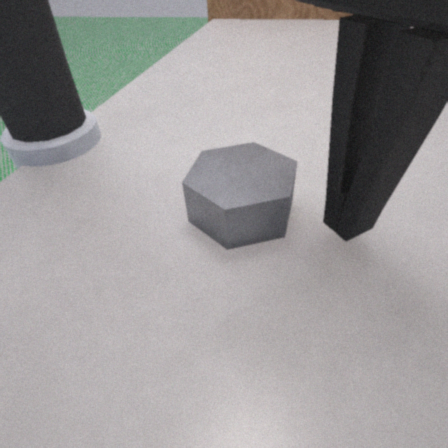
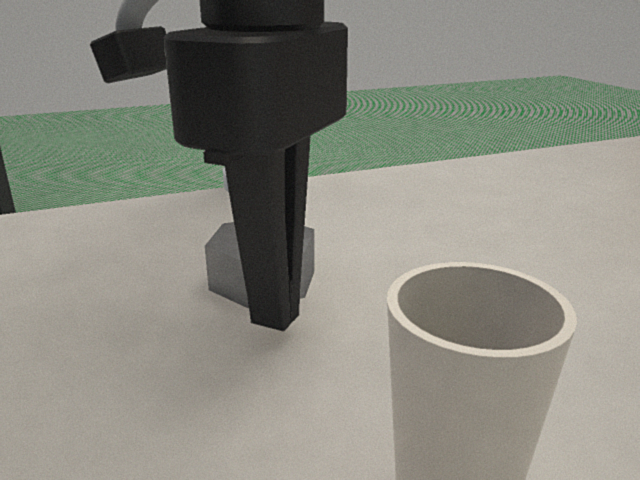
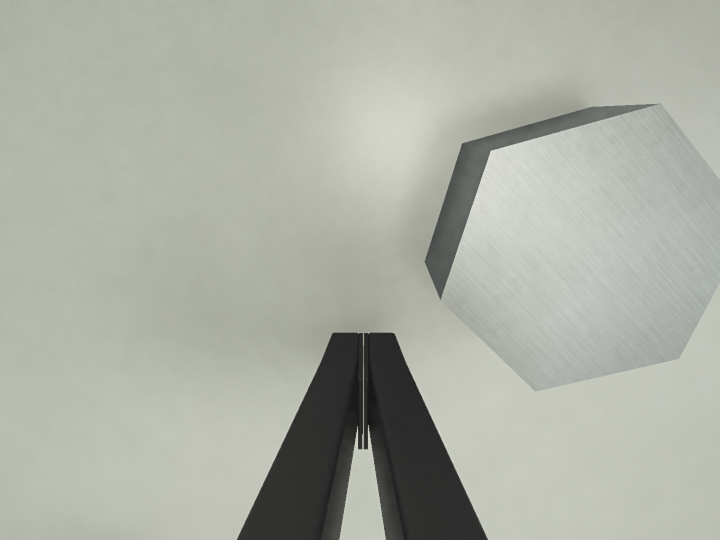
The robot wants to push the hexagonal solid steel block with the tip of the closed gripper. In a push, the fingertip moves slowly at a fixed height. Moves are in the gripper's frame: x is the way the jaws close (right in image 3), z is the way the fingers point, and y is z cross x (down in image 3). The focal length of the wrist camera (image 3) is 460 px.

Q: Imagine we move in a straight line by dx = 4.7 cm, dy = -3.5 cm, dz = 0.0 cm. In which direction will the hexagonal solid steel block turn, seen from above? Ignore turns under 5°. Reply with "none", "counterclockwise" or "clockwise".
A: none
